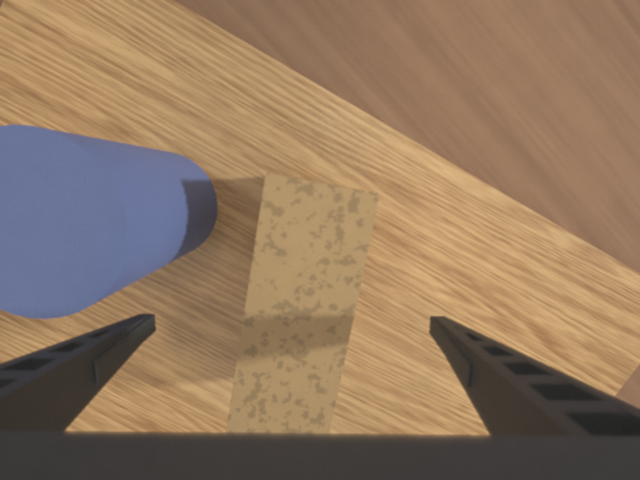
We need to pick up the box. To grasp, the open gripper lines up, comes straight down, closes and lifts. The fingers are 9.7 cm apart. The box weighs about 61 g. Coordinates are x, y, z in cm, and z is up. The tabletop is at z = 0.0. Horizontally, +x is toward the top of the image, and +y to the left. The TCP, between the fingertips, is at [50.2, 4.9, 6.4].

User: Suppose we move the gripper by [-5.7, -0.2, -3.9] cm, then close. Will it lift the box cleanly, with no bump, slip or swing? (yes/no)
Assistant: no
